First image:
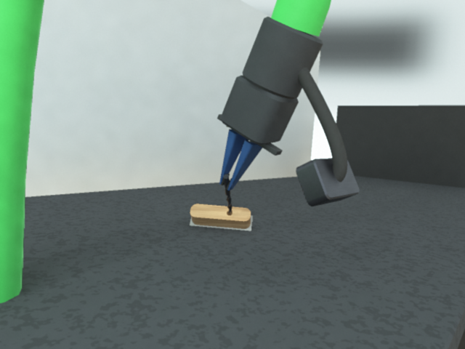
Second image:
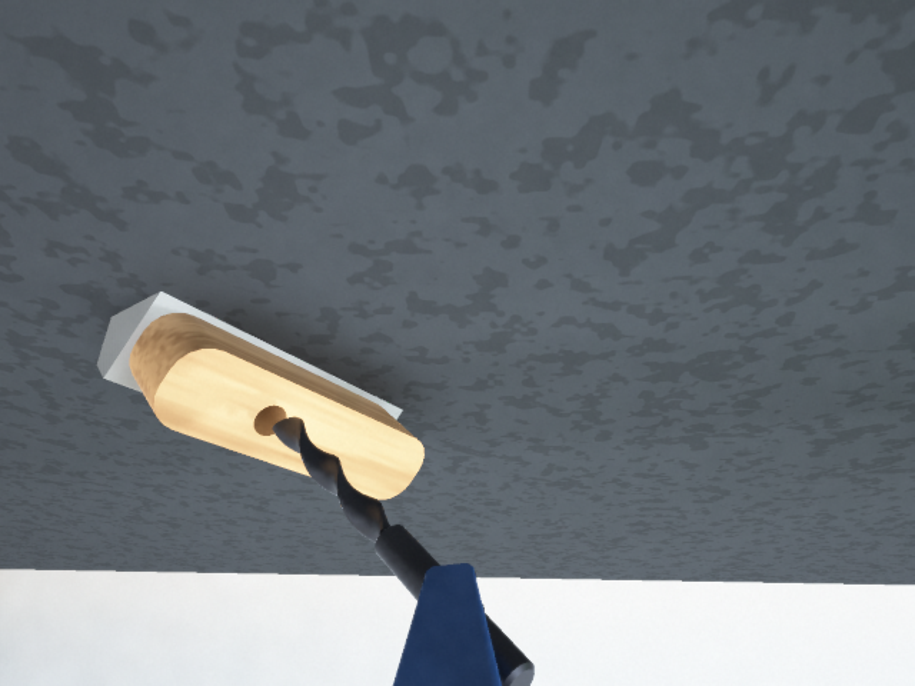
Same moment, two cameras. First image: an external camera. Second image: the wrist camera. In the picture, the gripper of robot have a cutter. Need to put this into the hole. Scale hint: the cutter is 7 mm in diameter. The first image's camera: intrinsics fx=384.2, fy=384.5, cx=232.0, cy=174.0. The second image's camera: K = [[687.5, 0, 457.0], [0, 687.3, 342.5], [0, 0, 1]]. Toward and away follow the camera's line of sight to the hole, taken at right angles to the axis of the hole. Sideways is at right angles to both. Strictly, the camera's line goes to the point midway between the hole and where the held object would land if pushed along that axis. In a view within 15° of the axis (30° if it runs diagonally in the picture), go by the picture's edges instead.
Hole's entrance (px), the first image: (229, 213)
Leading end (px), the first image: (230, 212)
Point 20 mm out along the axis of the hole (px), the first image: (229, 205)
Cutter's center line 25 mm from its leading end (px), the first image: (229, 202)
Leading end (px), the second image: (286, 424)
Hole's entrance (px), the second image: (270, 420)
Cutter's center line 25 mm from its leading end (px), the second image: (336, 480)
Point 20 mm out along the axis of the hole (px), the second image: (304, 462)
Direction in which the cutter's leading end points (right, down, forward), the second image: [-0.60, -0.39, 0.70]
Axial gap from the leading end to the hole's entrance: 8.0 mm
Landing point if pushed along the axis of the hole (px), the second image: (273, 408)
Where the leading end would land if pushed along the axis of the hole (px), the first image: (230, 215)
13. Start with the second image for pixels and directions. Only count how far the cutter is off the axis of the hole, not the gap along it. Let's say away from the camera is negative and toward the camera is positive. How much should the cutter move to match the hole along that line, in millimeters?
-2.5 mm
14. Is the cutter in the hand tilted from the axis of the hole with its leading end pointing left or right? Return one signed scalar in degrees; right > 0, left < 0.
-1.0
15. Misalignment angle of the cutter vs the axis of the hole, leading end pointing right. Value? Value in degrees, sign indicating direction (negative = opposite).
-1.0
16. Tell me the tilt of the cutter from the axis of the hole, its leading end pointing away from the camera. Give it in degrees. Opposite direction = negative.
-0.6
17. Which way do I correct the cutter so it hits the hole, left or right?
left
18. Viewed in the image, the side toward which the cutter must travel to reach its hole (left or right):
Left
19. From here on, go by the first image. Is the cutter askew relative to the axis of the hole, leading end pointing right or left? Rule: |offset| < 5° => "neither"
neither
